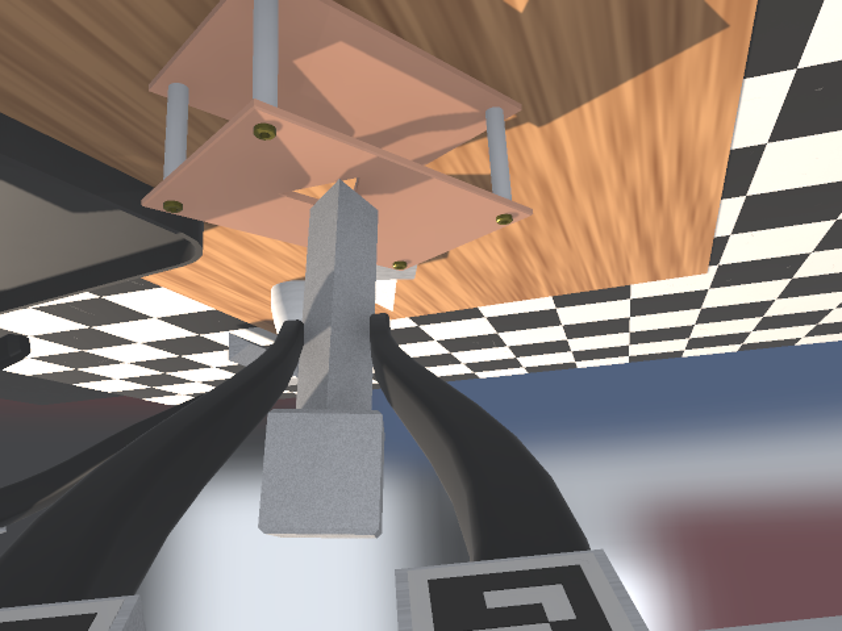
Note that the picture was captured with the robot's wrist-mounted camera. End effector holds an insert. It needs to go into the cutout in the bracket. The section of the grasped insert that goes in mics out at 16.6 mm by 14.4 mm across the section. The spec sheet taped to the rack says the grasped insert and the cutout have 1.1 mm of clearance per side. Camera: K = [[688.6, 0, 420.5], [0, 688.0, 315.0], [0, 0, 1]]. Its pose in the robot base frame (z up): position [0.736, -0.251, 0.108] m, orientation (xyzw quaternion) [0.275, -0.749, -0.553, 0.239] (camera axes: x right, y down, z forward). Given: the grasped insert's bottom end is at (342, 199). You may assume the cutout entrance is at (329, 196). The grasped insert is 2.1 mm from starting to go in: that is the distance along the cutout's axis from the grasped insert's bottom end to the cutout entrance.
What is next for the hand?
Swing the insert's back end 4 degrees to the right and 4 degrees further from the camera, pivoting on its leading end. Twist it 41 degrees clockwise, as seen from its back end. Shift the insert 3.2 mm to the left and 2.5 mm further from the camera. Then slide it straight in.
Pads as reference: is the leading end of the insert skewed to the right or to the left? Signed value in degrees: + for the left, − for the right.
-6
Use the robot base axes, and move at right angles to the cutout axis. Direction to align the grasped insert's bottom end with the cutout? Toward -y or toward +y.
+y
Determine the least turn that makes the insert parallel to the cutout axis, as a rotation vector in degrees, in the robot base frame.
[0, -5, 0]
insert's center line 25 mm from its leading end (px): (337, 297)
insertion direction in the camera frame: [-0.05, -0.96, 0.27]
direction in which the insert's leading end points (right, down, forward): [0.01, -0.94, 0.34]
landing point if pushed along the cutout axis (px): (342, 191)
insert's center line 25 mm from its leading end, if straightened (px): (345, 299)
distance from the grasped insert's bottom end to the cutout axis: 4.1 mm
